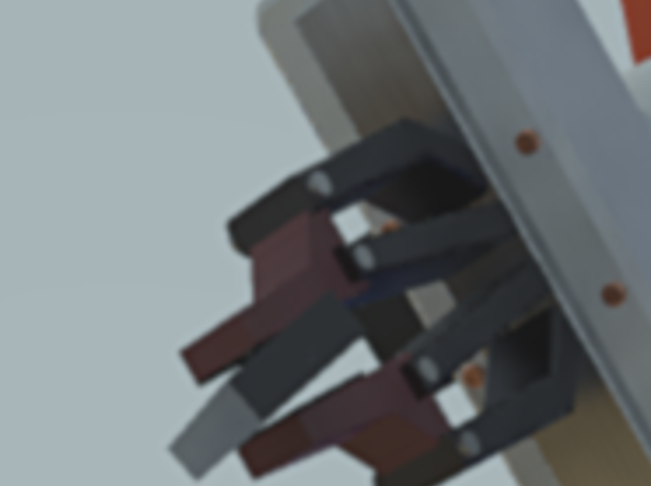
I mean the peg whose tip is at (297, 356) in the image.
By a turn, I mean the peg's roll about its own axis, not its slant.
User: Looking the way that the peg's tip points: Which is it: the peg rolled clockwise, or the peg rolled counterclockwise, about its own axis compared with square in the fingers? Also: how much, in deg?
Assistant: 10.6° clockwise
